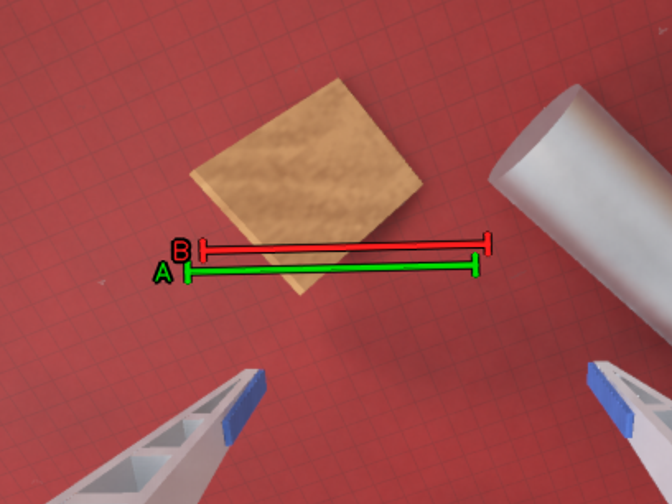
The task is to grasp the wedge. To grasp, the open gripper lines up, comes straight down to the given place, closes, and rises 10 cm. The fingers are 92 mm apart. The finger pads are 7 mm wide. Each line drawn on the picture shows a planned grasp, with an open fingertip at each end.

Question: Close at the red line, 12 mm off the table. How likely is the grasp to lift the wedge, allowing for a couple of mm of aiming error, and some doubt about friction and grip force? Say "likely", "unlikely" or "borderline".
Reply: unlikely
